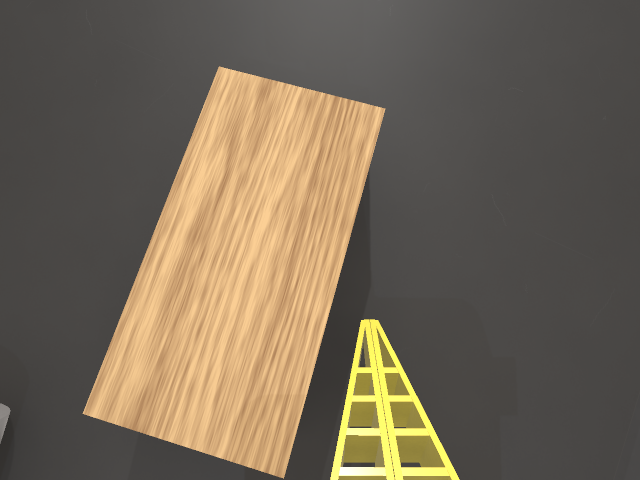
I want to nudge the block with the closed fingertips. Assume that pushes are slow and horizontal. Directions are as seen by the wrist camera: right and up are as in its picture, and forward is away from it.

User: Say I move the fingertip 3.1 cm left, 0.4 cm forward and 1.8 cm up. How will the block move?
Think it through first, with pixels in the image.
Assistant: The push goes from (368, 327) to (290, 281).
In the image, it goes mostly left.
The center of mass is at (258, 258). Projected to the push's height, it's at (262, 262).
The push's line passes through the center of mass.
Pushing left, through the center of mass, slides it with almost no turn.
Answer: It slides along with almost no turn.
